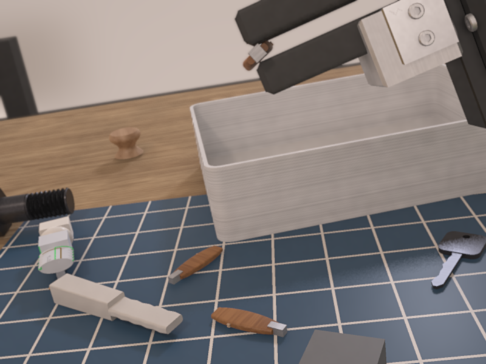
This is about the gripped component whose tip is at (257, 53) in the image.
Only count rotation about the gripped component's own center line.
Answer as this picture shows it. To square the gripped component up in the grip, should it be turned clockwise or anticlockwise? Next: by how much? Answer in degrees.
19.8° clockwise
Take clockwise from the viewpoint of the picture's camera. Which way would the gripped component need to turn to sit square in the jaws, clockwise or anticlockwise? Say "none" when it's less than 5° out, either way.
Clockwise
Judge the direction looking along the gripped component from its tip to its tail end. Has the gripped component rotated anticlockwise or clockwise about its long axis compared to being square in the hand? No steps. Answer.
Anticlockwise
